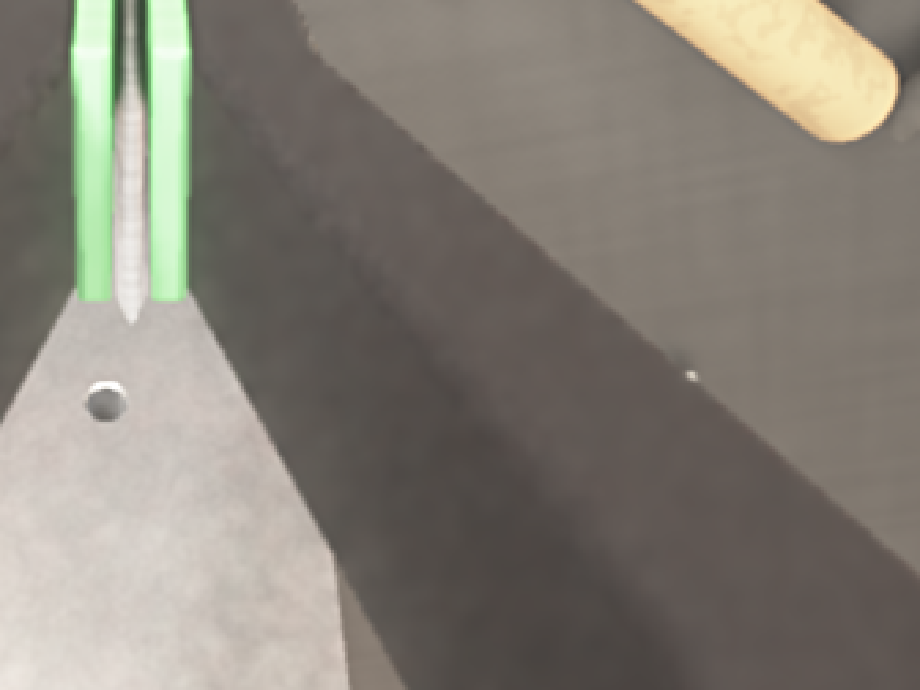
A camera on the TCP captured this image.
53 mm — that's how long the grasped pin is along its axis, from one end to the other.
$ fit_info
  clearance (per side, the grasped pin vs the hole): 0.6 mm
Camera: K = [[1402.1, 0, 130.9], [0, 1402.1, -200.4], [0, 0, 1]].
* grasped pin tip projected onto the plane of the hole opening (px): x=131, y=405
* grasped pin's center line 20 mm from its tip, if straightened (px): x=131, y=169
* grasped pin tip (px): x=131, y=322
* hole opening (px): x=106, y=402
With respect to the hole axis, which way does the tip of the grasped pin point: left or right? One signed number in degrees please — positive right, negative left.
0
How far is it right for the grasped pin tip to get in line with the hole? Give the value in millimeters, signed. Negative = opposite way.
-2
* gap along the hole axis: 12 mm
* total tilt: 0°
